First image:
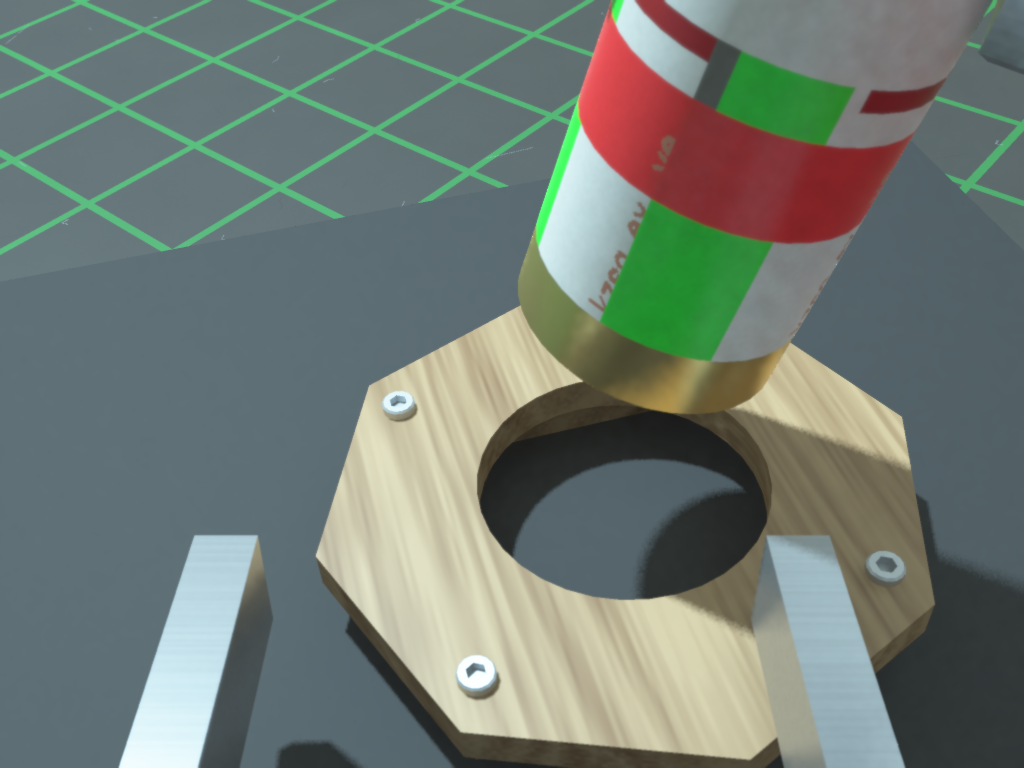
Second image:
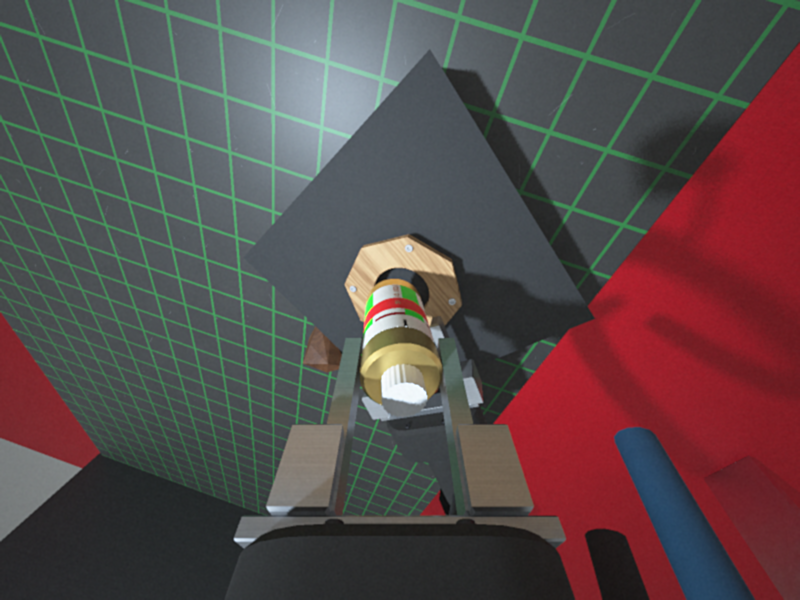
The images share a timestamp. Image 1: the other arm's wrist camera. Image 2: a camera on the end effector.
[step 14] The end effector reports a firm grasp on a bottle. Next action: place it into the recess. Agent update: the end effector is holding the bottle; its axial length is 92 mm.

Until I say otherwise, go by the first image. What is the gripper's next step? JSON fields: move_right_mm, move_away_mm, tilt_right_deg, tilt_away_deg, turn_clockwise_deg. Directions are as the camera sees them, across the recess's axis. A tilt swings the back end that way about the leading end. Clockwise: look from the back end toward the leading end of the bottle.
{"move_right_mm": -2.0, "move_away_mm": -6.9, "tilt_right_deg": -17, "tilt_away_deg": -1, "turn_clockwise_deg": 0}

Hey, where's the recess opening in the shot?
[622, 478]

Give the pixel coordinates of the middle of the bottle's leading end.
[643, 323]

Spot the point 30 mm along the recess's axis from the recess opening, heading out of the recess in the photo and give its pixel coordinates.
[628, 336]

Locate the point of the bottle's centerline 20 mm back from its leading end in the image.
[692, 215]

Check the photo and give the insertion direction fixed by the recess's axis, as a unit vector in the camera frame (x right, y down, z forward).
[0.04, 0.72, 0.69]

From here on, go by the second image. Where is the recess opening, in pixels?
[401, 293]

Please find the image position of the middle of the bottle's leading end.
[393, 303]

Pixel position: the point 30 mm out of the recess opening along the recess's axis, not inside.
[392, 314]

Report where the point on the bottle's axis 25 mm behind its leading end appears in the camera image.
[395, 320]

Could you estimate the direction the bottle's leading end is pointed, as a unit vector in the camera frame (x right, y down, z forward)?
[-0.07, -0.44, 0.90]

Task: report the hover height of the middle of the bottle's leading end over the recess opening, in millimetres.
26.5

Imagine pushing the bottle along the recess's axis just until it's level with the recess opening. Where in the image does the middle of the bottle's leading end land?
[400, 285]

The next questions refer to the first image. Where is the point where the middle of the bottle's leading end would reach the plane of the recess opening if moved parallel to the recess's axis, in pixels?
[636, 447]
